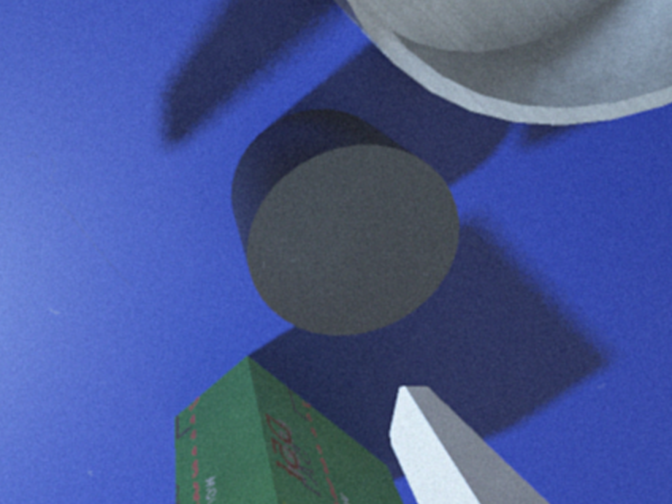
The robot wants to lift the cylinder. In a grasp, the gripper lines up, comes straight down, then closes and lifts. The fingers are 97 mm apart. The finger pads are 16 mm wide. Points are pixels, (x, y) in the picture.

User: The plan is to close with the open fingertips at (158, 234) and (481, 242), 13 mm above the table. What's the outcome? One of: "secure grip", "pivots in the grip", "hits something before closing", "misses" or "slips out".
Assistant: secure grip
